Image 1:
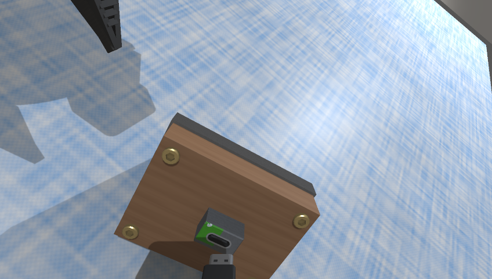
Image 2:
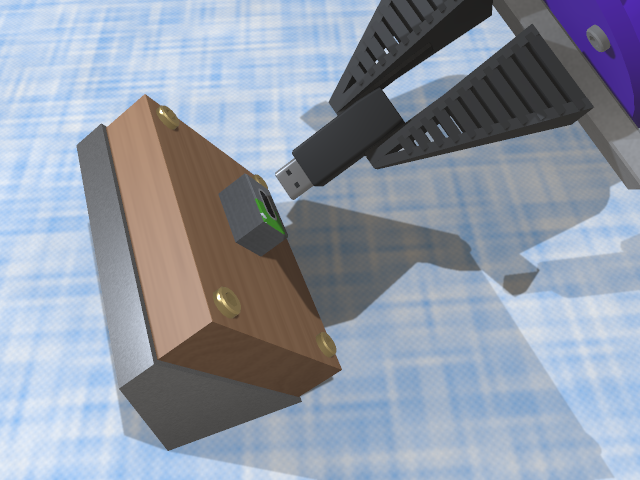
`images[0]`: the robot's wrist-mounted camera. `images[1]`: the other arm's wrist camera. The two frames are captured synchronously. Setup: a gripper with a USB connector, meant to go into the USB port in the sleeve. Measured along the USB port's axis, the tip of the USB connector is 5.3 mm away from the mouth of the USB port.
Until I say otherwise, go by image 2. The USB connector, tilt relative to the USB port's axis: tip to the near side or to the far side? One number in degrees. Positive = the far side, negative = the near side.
0.0

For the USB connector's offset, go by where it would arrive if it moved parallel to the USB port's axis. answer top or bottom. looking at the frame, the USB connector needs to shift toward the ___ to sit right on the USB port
bottom

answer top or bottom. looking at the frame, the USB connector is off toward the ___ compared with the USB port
top

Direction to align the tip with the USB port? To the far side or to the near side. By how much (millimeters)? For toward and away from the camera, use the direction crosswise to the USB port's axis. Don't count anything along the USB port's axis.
near side, 2.6 mm

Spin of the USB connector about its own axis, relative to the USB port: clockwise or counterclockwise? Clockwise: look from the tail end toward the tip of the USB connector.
counterclockwise

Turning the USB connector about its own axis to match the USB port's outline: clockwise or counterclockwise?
clockwise
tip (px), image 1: (221, 256)
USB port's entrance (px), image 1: (218, 240)
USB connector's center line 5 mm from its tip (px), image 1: (220, 267)
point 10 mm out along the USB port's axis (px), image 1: (215, 261)
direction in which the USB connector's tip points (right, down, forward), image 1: [0.00, -0.36, 0.93]
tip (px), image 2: (283, 186)
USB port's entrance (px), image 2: (267, 204)
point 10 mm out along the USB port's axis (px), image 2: (299, 180)
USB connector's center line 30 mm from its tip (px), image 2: (383, 111)
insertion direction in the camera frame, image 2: [-0.79, 0.56, 0.26]
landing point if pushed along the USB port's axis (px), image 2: (267, 199)
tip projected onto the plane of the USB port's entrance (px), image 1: (223, 245)

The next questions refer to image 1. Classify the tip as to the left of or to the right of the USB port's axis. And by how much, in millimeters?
right, 1.8 mm
